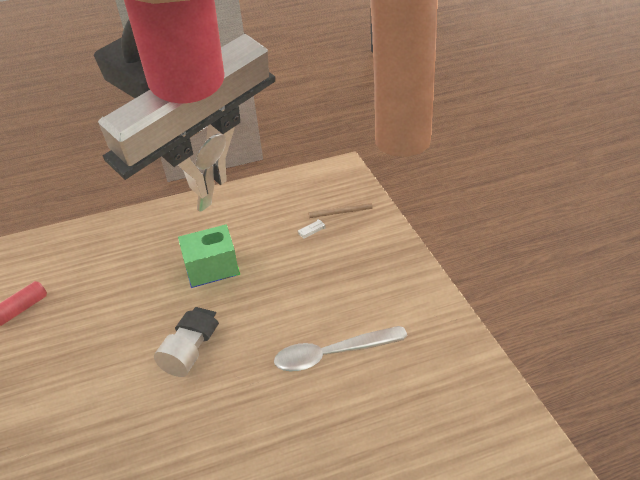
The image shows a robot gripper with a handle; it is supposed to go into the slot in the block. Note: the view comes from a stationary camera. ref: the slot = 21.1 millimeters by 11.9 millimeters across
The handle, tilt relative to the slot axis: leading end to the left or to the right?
Left
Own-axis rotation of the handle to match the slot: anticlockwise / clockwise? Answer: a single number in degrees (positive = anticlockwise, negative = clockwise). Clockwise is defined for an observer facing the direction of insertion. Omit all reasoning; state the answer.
-27
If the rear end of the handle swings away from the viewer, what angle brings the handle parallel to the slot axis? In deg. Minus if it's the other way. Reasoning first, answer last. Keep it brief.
Leading end at [204, 207]
50 mm back along its center line: [207, 180]
If it were straight, that would be at [195, 169]
The difference has a component of 11.8 px toward the viewer
At about 0.95 px/mm, that's 11.8 / 0.95 = 12.4 mm
Its rear end leans asin(12.4 / 50) = 14° that way, so its leading end points away from the viewer
So: 14
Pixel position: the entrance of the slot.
[212, 238]
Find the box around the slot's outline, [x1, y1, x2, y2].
[201, 232, 223, 245]
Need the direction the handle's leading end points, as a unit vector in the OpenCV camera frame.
[-0.23, 0.38, 0.90]
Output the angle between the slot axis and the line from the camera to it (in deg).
36
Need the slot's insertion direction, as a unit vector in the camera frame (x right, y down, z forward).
[-0.02, 0.57, 0.82]
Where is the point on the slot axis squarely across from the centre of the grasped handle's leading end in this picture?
[205, 208]
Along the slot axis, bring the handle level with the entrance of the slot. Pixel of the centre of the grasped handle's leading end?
[211, 237]
